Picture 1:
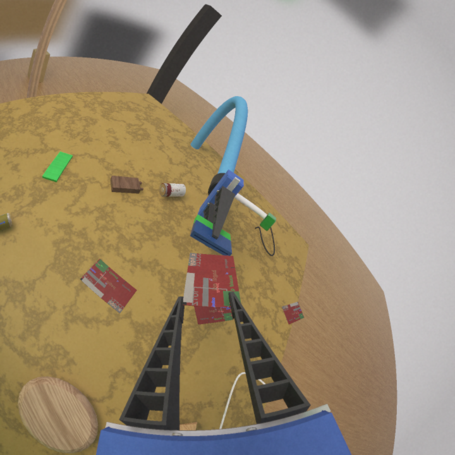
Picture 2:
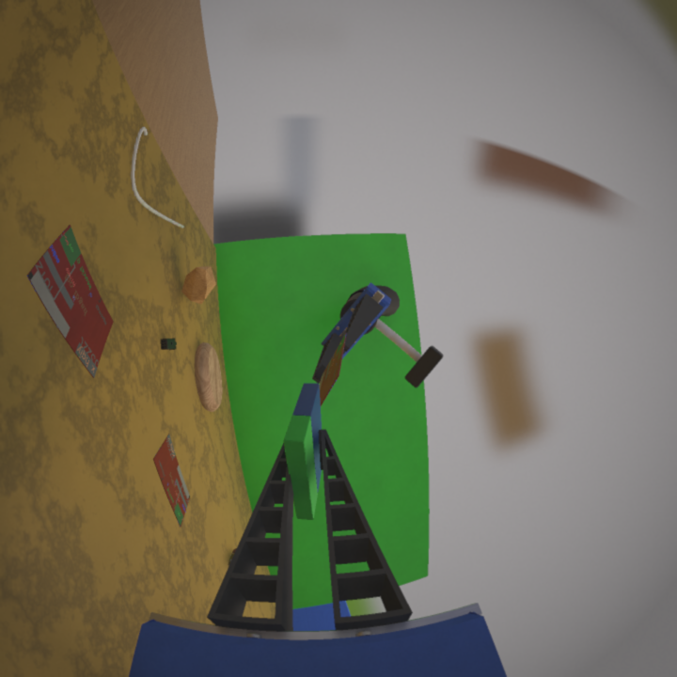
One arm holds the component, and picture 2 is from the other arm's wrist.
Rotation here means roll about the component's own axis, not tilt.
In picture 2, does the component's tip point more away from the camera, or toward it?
Toward
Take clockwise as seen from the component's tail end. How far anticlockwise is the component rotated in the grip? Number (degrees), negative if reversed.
-10
